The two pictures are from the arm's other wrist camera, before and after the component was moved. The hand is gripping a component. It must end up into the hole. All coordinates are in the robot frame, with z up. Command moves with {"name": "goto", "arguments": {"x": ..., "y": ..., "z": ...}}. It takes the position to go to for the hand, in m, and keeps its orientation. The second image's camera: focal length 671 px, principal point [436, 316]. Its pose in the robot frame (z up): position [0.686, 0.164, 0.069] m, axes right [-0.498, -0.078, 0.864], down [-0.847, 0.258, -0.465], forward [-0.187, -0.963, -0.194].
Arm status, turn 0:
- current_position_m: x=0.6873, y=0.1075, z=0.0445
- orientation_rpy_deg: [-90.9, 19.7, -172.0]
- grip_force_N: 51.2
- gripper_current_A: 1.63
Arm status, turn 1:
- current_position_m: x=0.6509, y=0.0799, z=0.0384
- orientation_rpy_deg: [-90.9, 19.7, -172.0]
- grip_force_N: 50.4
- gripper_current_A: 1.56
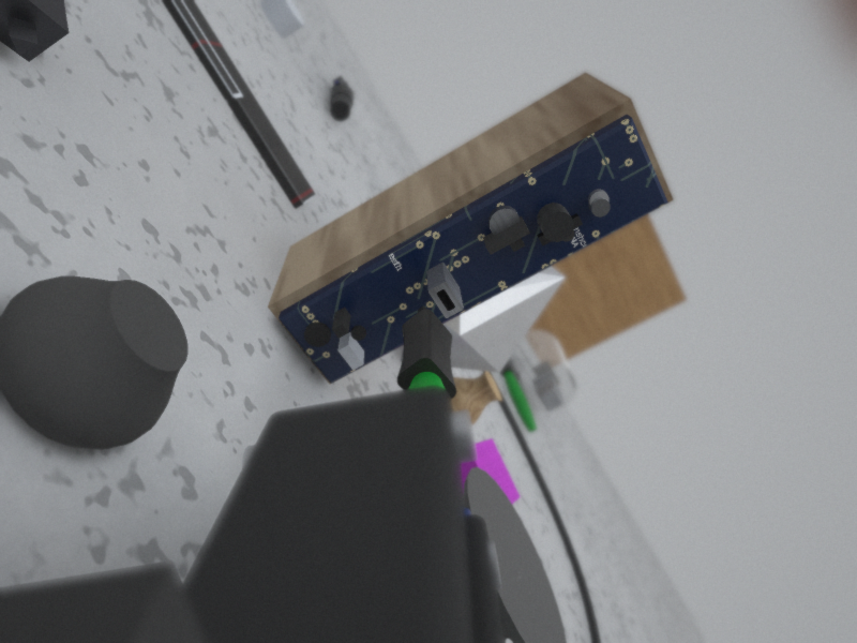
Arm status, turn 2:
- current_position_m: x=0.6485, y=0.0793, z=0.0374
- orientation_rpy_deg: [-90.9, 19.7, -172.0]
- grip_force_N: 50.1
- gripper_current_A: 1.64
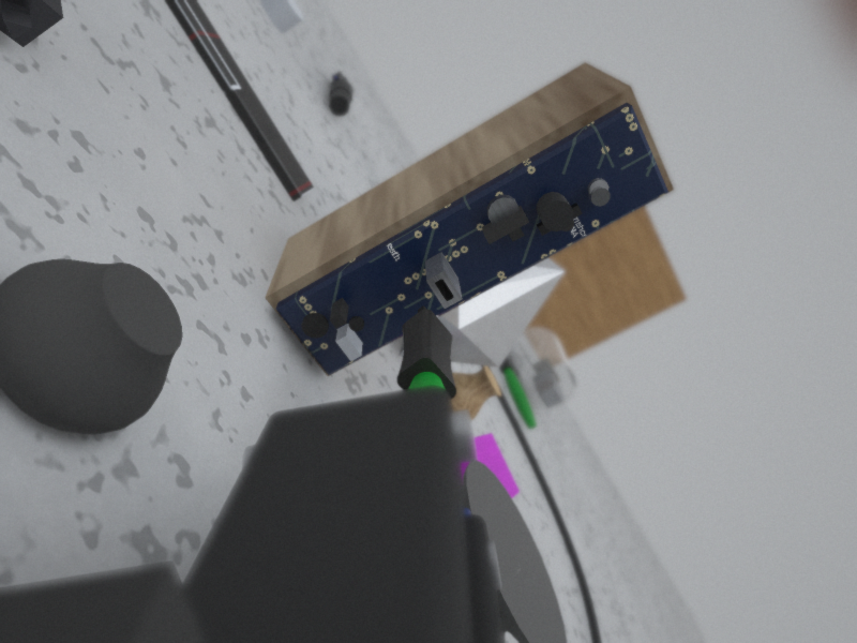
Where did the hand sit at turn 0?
x=0.6873, y=0.1075, z=0.0445
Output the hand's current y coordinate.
0.0793
